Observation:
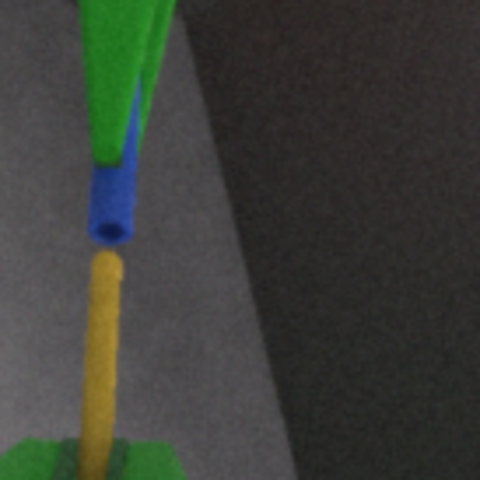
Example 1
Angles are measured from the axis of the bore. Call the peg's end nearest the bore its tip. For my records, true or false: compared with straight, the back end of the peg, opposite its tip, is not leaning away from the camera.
True
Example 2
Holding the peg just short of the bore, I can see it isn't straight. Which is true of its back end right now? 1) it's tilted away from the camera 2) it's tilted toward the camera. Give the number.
2
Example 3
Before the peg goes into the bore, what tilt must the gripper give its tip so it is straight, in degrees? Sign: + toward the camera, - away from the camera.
+6°
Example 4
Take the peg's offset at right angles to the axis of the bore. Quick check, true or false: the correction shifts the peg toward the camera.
False
